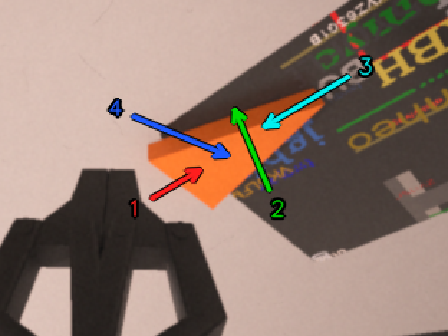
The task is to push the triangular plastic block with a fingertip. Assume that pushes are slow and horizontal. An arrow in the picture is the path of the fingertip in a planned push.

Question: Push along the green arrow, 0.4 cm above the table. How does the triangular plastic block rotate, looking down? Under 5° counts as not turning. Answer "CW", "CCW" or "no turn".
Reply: CCW

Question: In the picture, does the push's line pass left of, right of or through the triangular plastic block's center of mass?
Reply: Right of it

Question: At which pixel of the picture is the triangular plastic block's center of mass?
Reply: [221, 153]

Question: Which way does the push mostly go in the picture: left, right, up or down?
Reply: up
